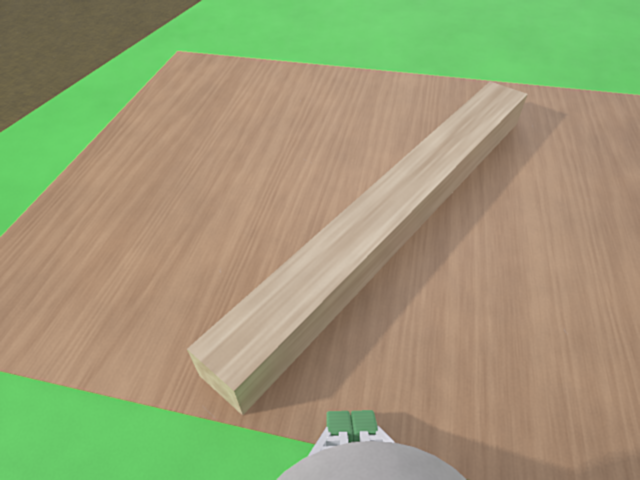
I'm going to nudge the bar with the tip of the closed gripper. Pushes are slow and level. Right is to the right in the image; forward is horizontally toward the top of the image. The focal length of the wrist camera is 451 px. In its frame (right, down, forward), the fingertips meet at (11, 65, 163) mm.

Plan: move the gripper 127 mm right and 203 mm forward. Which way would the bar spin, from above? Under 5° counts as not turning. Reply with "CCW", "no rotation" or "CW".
no rotation

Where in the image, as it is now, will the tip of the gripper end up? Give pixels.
(528, 109)
